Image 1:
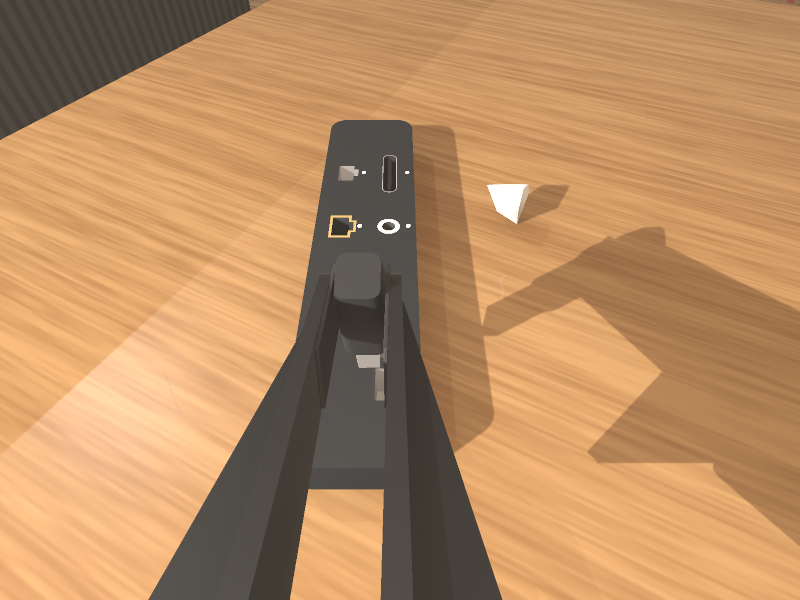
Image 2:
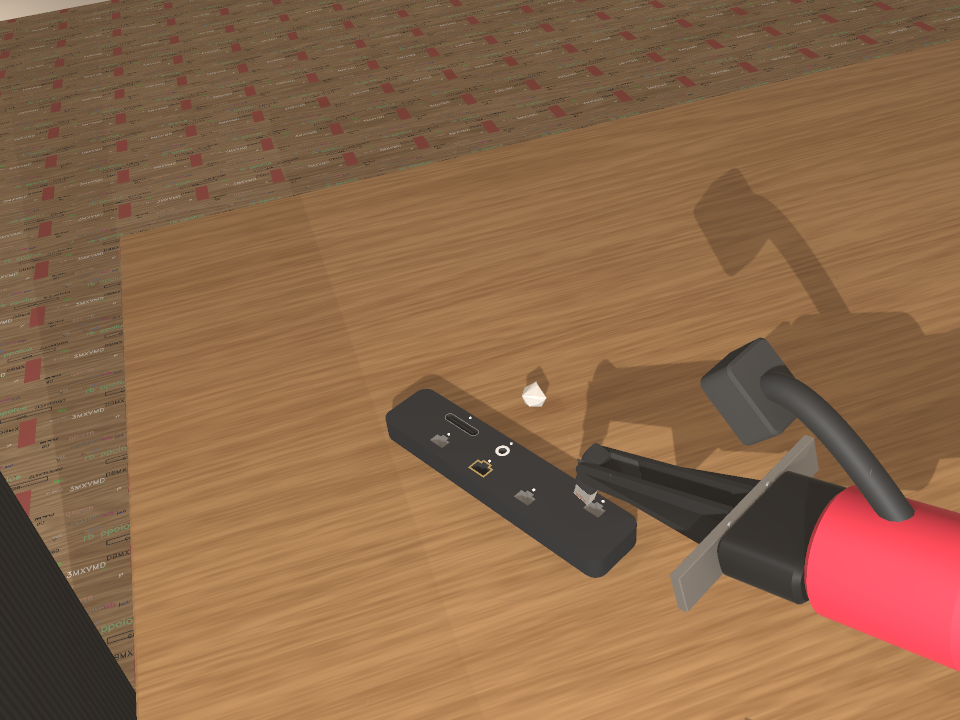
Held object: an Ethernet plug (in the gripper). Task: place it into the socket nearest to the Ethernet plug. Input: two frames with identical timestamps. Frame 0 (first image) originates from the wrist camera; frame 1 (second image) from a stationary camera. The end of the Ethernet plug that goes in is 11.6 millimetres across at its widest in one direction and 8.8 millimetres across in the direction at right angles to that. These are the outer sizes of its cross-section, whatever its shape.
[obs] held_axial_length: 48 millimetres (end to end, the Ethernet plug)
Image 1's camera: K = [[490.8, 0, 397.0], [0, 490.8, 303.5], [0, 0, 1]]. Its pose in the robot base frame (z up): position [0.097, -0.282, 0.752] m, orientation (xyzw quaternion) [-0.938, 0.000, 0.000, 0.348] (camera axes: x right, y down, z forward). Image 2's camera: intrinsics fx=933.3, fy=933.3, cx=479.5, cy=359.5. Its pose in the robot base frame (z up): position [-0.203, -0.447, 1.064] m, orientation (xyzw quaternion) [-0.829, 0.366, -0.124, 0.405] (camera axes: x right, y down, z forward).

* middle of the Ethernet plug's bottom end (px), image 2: [583, 496]

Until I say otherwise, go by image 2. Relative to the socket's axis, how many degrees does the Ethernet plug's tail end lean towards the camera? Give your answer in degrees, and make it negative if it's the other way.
10
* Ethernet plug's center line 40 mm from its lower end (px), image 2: [595, 460]
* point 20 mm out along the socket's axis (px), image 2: [593, 487]
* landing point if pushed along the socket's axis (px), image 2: [584, 510]

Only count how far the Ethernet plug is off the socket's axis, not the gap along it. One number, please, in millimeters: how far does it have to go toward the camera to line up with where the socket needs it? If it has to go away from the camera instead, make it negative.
-1.0 mm

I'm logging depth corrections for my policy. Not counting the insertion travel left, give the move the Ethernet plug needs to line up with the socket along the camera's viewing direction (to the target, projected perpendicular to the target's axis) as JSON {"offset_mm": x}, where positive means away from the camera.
{"offset_mm": 1.0}
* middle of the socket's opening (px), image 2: [594, 509]
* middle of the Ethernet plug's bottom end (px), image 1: [369, 350]

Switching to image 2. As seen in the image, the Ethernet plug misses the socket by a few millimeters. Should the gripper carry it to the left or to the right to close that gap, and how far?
To the right, 6.3 mm

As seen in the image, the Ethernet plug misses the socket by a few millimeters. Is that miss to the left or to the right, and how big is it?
To the left, 6.3 mm

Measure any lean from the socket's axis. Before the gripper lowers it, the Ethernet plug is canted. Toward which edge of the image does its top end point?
Right

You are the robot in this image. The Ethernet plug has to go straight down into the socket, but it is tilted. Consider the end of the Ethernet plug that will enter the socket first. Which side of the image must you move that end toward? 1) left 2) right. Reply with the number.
2
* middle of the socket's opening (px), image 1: [385, 384]
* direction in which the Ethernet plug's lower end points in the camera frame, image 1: [0.01, 0.44, 0.90]
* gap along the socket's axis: 13.4 mm
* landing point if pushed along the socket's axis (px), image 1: [371, 373]
